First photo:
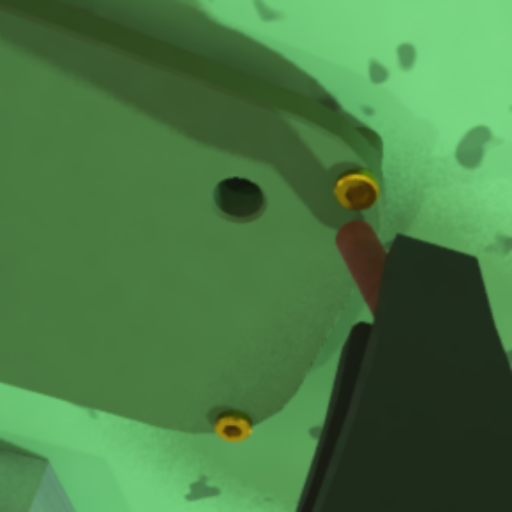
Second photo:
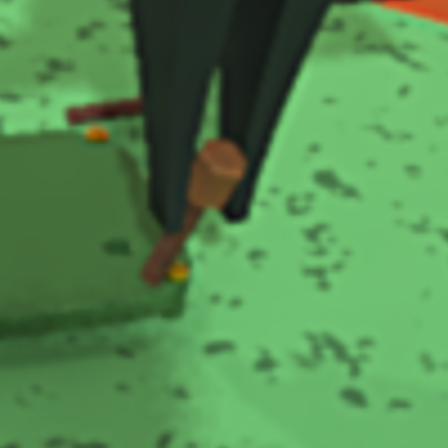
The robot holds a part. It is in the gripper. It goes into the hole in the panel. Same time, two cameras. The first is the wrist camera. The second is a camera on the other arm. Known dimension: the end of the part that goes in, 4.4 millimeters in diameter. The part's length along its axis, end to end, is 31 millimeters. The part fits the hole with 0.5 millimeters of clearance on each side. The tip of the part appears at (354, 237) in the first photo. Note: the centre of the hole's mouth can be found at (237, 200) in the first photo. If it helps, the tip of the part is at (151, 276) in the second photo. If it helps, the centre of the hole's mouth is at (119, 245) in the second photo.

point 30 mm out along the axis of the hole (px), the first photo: (176, 424)
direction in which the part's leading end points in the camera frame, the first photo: [-0.35, -0.43, 0.83]
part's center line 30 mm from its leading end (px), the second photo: (222, 159)
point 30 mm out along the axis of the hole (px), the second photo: (130, 103)
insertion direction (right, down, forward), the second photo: [-0.09, 0.89, 0.44]
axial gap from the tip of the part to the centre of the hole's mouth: 1.9 mm
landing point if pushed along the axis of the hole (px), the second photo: (150, 285)
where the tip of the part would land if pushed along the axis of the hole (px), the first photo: (355, 226)
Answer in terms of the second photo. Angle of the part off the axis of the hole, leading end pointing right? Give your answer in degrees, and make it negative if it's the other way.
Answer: -19
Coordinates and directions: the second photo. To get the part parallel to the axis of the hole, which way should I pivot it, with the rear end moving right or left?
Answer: left
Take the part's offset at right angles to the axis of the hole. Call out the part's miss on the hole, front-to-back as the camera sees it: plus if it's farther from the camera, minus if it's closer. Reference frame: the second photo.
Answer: -11.5 mm
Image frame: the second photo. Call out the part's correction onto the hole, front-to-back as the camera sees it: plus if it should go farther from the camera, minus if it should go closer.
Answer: +11.5 mm
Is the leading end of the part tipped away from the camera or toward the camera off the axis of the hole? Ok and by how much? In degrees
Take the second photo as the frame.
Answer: away, 10°
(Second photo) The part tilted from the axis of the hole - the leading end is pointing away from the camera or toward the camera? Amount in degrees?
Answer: away, 10°
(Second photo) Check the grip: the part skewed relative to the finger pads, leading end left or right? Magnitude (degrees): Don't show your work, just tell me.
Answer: left, 13°
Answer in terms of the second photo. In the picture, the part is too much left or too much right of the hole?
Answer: Too much right
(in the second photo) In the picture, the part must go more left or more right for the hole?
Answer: More left
